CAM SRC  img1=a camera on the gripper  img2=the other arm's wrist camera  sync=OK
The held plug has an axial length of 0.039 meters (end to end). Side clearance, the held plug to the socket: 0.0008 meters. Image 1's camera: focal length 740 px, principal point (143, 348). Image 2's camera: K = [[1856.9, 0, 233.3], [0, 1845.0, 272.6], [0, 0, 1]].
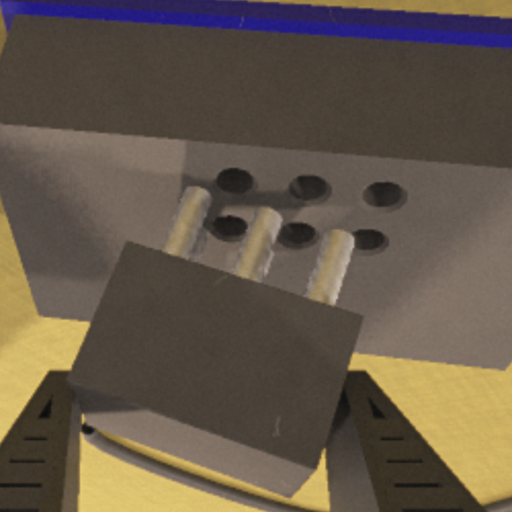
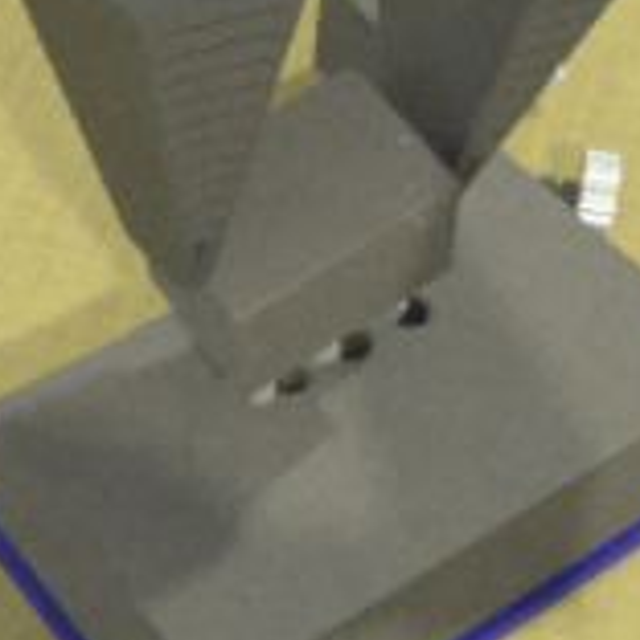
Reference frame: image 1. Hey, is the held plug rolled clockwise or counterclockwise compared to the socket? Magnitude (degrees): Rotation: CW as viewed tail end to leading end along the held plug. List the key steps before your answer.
Across its leading end, its midline runs from (188, 210) to (342, 258)
Matched to the socket, that would run from (188, 212) to (342, 256)
So it's rolled about 2° clockwise
So: 2 degrees clockwise

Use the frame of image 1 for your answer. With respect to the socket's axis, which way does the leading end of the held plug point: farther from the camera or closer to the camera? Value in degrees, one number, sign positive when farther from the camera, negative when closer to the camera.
-7

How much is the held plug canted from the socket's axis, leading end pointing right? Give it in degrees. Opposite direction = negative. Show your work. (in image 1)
Leading end at (264, 234)
30 mm back along its center line: (206, 392)
If it were straight, that would be at (248, 391)
The difference has a component of 43.2 px left
At about 6.49 px/mm, that's 43.2 / 6.49 = 6.7 mm
Its tail end leans asin(6.7 / 30) = 13° that way, so its leading end points right
So: 13

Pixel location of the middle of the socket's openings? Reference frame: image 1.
(302, 214)

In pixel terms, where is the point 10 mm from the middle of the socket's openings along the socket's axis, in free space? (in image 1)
(298, 262)

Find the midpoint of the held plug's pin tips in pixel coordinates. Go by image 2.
(301, 321)

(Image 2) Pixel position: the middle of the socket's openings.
(326, 318)

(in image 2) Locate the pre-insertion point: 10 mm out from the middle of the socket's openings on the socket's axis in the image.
(331, 275)

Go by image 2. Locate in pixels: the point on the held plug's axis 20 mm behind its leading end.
(299, 256)

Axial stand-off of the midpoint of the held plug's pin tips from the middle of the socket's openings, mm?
4.1 mm

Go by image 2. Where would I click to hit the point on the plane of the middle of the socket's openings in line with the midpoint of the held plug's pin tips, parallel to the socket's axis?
(300, 339)

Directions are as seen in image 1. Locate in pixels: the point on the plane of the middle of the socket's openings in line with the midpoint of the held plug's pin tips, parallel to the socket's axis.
(266, 215)

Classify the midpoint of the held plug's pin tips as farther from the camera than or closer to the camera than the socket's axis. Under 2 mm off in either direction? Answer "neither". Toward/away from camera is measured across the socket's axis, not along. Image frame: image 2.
closer

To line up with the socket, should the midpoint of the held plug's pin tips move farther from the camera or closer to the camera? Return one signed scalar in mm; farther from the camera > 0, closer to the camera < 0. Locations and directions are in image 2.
4.9

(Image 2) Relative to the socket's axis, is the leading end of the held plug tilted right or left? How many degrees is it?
4 degrees right

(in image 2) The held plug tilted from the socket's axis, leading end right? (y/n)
yes

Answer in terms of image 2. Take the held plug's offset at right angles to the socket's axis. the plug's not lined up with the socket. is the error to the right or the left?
to the left

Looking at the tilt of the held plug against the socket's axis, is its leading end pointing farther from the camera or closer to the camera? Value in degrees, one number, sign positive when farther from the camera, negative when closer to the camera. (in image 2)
14

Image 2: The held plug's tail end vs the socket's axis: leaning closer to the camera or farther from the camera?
closer
